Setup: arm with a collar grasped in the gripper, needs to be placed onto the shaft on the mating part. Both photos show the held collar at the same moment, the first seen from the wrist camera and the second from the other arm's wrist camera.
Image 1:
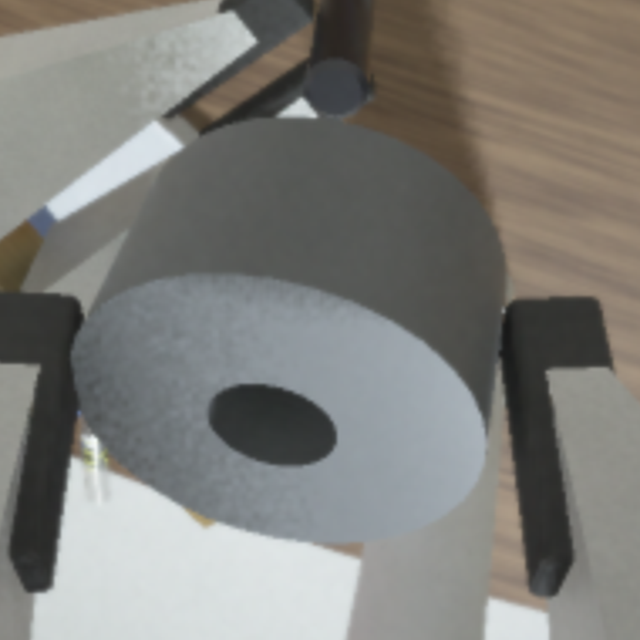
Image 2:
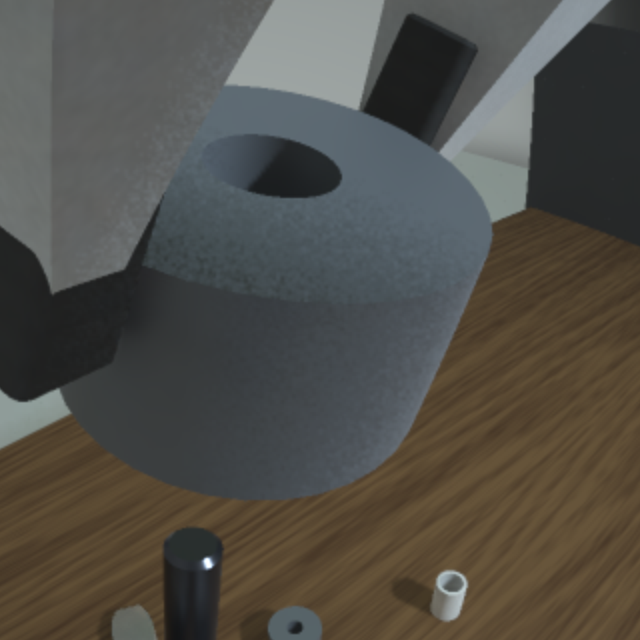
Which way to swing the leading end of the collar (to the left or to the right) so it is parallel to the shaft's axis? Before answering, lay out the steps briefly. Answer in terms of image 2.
Leading end at (239, 350)
20 mm back along its center line: (269, 177)
If it were straight, that would be at (251, 159)
The difference has a component of 16.7 px to the right
At about 11.6 px/mm, that's 16.7 / 11.6 = 1.4 mm
Its rear end leans asin(1.4 / 20) = 4° that way, so its leading end points to the left
Answer: Right
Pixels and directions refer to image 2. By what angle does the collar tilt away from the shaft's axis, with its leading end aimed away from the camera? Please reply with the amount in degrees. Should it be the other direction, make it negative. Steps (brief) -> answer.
If it were straight, the collar would be seen about 61° from end-on
It's seen about 48° from end-on
Its rear end leans 61 - 48 = 13° nearer to the camera, so its leading end points further from the camera
Answer: 13
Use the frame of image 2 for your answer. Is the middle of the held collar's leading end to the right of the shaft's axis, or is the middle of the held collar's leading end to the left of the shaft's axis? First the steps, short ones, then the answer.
Leading end at (239, 350), shaft at (193, 543)
Gap along the axis ≈ 31.1 mm
Pushed straight on, it lands at (224, 559)
Its miss has a component of 31.9 px to the right
Scale that way ≈ 7.55 px/mm
Offset = 31.9 / 7.55 = 4.2 mm
Answer: Right
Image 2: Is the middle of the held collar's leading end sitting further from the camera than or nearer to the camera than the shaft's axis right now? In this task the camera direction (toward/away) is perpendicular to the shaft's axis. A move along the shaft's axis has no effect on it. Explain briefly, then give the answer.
Image 2: leading end at (239, 350), shaft at (193, 543)
Image 1: leading end at (320, 264), shaft at (335, 92)
Let g be the gap along the axis, d the offset away from image 2's camera, and s the offset to the right in image 2
s ≈ 4.2 mm
In image 2 it looks 19.7 mm out along the axis: 0.7 g + 0.72 d - 0.02 s = 19.7
In image 1 it looks 17.6 mm out along the axis: 0.42 g - 0.6 d + 0.68 s = 17.6
Solving: g = 31.1 mm, d = -2.8 mm
Answer: Nearer
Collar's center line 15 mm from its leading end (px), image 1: (287, 374)
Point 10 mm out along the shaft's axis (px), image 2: (195, 487)
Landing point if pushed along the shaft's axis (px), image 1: (337, 127)
